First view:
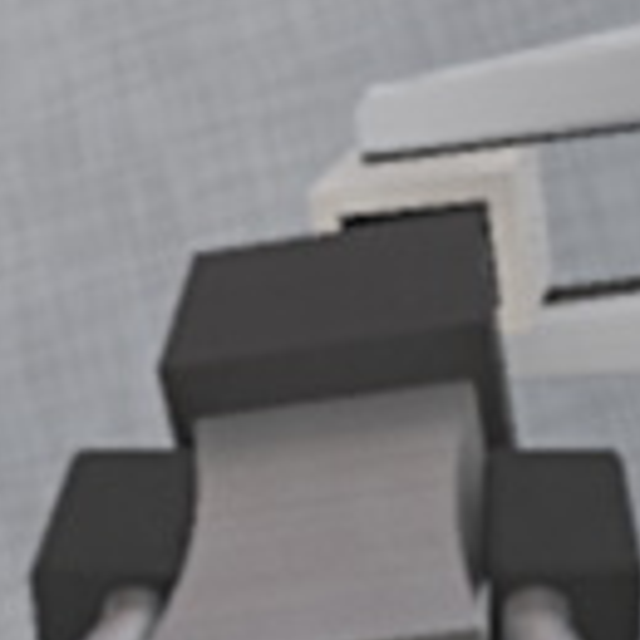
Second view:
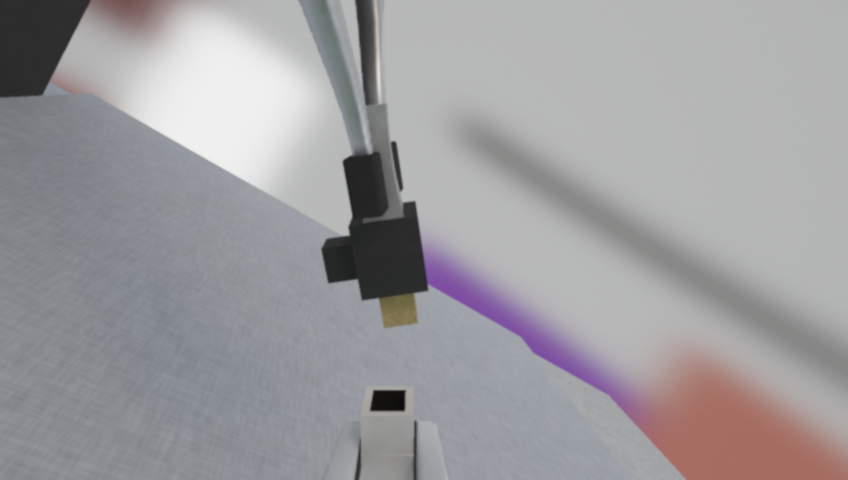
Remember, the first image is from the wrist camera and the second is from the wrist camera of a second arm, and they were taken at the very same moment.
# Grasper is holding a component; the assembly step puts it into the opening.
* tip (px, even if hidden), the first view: [363, 291]
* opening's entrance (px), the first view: [419, 261]
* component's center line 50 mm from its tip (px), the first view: [336, 603]
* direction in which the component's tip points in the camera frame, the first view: [0.00, -0.40, 0.92]
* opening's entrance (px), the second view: [388, 400]
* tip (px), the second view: [401, 316]
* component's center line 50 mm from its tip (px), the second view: [375, 156]
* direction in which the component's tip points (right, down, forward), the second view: [0.14, 0.95, 0.26]
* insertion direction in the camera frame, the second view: [0.00, 0.99, 0.14]
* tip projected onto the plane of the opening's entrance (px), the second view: [401, 400]
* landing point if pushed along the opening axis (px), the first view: [413, 219]
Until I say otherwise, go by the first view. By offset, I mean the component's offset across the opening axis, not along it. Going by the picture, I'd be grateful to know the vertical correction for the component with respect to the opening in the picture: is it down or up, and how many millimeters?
Down, 4 mm
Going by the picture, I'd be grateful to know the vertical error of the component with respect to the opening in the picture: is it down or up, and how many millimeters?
Up, 4 mm
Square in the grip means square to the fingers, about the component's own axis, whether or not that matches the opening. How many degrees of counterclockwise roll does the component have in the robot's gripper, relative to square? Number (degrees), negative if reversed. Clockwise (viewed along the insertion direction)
9.0
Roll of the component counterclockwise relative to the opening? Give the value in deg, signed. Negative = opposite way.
0.9
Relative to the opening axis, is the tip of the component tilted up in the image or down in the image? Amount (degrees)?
up, 7.0°
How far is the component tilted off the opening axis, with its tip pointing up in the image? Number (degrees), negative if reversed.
7.0
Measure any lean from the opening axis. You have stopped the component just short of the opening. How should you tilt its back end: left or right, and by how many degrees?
Left, 8.0°
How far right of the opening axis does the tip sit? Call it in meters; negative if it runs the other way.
-0.001
